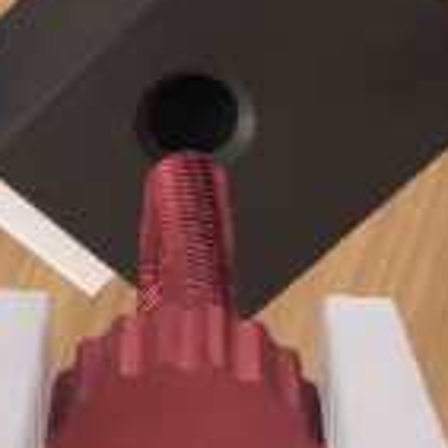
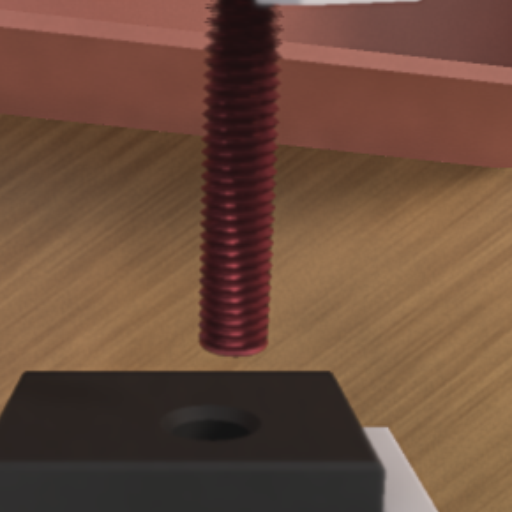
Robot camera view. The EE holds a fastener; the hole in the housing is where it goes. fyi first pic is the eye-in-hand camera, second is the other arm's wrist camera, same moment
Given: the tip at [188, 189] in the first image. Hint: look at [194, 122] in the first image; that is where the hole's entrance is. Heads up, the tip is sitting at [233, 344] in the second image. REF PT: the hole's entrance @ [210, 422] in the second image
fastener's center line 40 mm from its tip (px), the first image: [184, 436]
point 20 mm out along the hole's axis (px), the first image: [215, 231]
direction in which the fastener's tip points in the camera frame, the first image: [0.02, -0.39, 0.92]
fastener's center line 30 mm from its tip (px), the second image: [242, 66]
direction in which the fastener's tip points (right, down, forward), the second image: [-0.01, 0.93, 0.37]
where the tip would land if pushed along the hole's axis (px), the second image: [231, 420]
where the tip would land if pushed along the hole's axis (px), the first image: [180, 142]
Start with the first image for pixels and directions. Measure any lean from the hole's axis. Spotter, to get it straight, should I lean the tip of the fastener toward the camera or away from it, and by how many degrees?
Toward the camera, 5°
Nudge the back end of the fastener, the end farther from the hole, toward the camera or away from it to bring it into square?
Away from it
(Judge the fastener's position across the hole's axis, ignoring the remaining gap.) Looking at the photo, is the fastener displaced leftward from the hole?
Yes
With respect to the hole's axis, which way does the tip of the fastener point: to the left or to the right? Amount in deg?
right, 4°
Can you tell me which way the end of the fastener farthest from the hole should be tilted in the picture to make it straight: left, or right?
Right
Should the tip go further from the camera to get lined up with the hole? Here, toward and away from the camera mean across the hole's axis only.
no
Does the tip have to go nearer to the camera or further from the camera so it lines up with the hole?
nearer
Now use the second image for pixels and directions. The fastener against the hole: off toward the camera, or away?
away
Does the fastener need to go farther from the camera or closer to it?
Closer to the camera, by 1 mm.
